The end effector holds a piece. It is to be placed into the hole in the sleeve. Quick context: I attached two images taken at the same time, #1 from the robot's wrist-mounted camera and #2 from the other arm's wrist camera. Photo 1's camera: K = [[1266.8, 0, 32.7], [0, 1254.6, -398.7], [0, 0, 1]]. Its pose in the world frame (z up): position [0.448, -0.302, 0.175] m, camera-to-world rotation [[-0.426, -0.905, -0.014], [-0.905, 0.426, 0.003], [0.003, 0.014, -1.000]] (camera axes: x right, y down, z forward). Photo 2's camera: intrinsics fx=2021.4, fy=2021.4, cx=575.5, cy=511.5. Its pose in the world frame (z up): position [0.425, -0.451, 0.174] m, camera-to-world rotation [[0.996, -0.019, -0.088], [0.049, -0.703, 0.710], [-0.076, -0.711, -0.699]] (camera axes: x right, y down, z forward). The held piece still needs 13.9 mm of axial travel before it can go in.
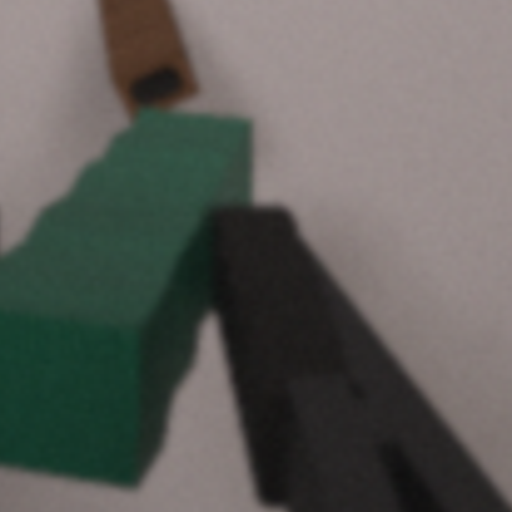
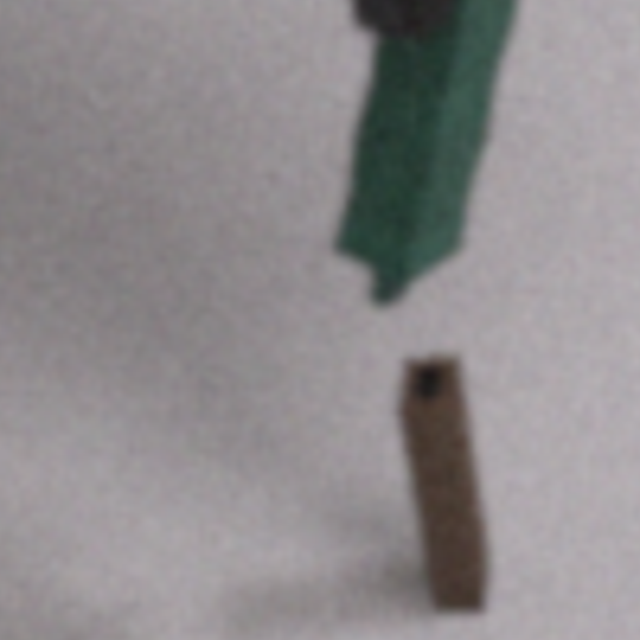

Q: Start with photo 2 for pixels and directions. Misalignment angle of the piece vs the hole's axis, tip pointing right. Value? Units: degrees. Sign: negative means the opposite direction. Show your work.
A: Tip at x=388, y=296
20 mm back along its center line: x=426, y=116
If it were straight, that would be at x=358, y=127
The difference has a component of 69.3 px right
At about 10.69 px/mm, that's 69.3 / 10.69 = 6.5 mm
Its rear end leans asin(6.5 / 20) = 19° that way, so its tip points left
Answer: -19
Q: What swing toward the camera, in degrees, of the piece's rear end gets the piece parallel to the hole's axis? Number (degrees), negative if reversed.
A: 5
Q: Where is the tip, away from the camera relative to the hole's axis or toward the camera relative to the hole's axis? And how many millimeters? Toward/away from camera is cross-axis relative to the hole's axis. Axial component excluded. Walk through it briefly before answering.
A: Photo 2: tip at x=388, y=296, hole at x=428, y=382
Photo 1: tip at x=203, y=147, hole at x=156, y=86
Let g be the gap along the axis, d the offset away from photo 2's camera, and s the offset to the right in photo 2
s ≈ -2.6 mm
In photo 2 it looks 9.2 mm out along the axis: 0.76 g + 0.64 d + 0.01 s = 9.2
In photo 1 it looks 3.1 mm across the axis (right is positive): -0.92 d - 0.4 s = 3.1
Solving: g = 14.0 mm, d = -2.2 mm
Answer: 2.2 mm toward
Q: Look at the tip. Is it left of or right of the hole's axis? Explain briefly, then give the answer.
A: Tip at x=388, y=296, hole at x=428, y=382
Gap along the axis ≈ 13.9 mm
Pushed straight in, it lands at x=407, y=400
Its miss has a component of 24.4 px left
Scale that way ≈ 9.53 px/mm
Offset = 24.4 / 9.53 = 2.6 mm
Answer: Left
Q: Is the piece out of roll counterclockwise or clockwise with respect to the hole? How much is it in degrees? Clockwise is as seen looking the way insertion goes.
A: 26° clockwise
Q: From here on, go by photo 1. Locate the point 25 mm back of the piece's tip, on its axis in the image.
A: x=160, y=215
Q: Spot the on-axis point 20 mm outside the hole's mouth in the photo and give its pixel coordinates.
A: x=177, y=169
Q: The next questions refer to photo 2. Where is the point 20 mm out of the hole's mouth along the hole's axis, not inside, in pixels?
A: x=403, y=229
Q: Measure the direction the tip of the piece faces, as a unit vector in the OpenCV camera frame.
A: [-0.23, 0.79, 0.57]
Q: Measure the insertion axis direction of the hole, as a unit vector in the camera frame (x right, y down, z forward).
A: [0.08, 0.71, 0.70]
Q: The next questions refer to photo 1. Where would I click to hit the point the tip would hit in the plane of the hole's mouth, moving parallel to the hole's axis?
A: x=185, y=92
